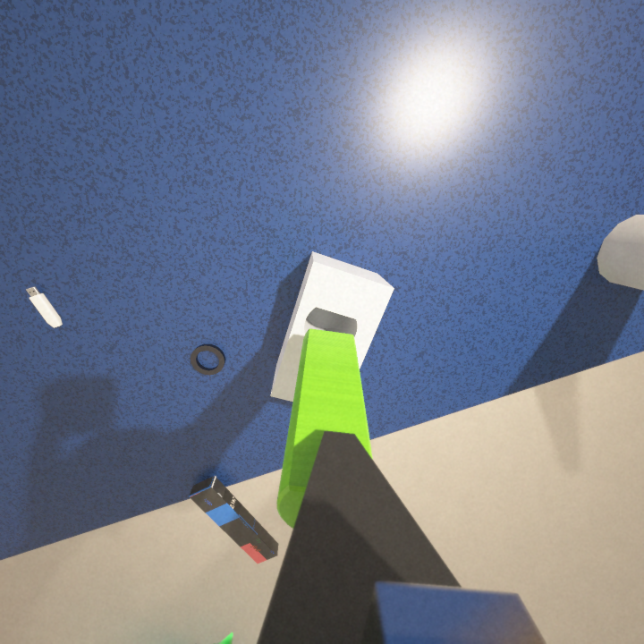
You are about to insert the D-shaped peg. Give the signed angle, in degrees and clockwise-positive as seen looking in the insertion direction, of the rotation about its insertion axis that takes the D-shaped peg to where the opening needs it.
+10°

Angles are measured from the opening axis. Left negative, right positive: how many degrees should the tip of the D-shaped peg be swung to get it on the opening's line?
-5°

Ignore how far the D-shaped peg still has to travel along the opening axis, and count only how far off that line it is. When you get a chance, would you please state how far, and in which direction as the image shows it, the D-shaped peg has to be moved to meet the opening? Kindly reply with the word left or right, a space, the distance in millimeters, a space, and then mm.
right 4 mm

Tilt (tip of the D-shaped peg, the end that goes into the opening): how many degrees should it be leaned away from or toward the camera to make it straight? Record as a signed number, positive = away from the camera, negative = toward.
5°

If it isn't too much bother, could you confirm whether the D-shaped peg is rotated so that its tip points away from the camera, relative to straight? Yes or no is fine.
No

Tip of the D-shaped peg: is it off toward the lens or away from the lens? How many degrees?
Toward the lens, 5°

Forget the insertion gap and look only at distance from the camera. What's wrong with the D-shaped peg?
Too far from the camera.

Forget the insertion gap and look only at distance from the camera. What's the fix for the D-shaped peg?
Move it toward the camera.
